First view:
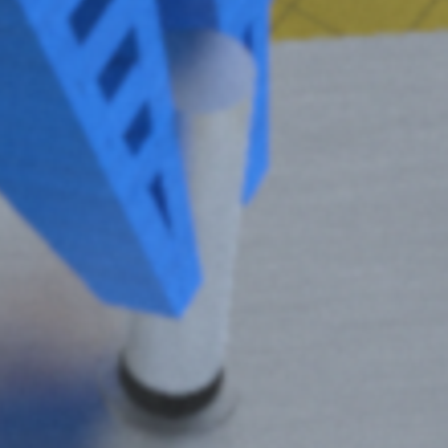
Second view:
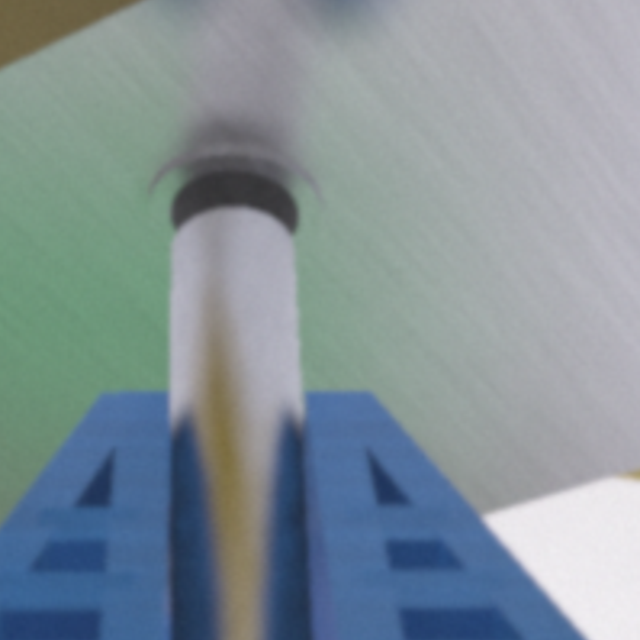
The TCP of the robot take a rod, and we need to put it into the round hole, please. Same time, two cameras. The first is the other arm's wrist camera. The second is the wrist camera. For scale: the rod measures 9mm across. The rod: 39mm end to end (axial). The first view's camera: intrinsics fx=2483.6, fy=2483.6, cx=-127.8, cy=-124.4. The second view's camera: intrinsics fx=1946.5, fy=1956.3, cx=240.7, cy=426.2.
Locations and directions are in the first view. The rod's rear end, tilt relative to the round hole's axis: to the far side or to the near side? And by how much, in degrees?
4° to the far side

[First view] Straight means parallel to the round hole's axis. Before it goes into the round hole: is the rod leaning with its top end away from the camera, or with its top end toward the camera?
away

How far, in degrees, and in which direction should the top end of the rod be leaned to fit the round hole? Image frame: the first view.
3° to the right

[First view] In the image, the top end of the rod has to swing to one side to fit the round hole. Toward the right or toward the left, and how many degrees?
Toward the right, 3°

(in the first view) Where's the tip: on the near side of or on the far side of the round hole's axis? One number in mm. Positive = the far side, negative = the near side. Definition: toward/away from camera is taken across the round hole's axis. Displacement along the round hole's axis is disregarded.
0.0

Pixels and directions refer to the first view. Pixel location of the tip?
(173, 350)

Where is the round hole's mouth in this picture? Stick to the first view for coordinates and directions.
(170, 370)

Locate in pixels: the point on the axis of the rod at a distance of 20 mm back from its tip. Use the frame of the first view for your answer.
(185, 214)

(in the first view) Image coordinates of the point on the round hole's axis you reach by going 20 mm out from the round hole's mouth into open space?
(190, 253)

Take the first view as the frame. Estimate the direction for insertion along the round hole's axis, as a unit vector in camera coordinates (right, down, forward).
[0.00, 0.65, 0.76]

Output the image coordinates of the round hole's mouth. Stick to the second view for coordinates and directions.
(234, 215)

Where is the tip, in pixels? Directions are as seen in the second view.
(232, 252)

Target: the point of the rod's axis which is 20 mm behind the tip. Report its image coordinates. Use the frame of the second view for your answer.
(237, 467)

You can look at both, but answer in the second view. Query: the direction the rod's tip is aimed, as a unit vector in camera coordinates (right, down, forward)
[-0.02, -0.77, 0.63]

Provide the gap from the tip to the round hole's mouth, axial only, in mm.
3.6

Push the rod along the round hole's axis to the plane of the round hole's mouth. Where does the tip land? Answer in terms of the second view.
(234, 215)

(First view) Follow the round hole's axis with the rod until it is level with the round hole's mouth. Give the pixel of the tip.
(169, 370)

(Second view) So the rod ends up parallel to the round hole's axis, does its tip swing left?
No

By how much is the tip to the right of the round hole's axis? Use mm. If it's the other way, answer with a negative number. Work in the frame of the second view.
0.0
